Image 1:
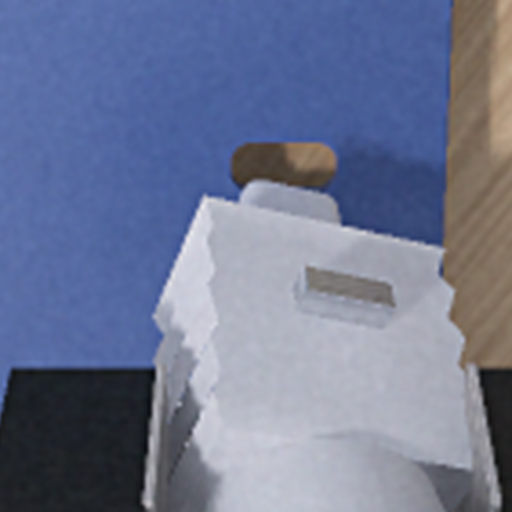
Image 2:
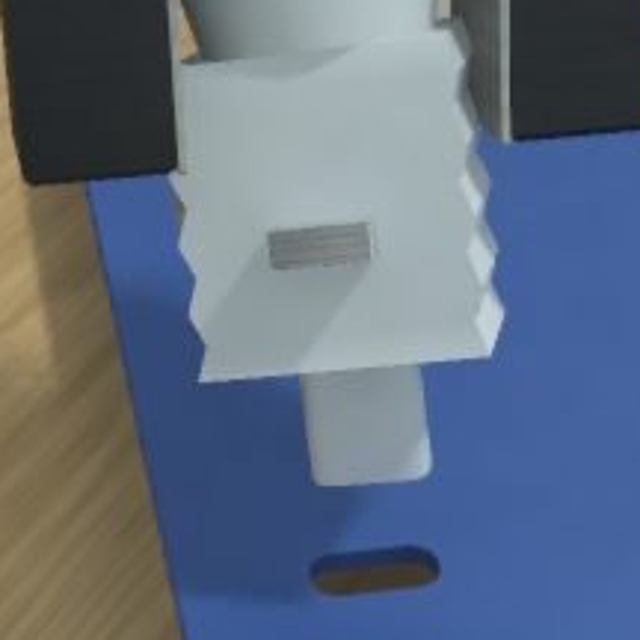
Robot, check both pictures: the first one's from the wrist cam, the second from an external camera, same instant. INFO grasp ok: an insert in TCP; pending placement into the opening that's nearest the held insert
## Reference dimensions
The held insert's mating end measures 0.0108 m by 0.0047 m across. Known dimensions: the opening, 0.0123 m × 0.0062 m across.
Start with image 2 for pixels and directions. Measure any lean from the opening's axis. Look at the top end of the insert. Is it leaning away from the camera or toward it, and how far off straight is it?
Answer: Away from the camera, 21 degrees
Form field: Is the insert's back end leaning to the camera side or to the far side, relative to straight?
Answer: The back end leans 21° to the far side.
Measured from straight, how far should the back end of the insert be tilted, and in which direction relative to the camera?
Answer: 21°, toward the camera
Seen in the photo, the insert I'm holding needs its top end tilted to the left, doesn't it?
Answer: No
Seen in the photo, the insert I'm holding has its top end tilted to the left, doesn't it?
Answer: Yes
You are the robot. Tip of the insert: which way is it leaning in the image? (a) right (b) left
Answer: a
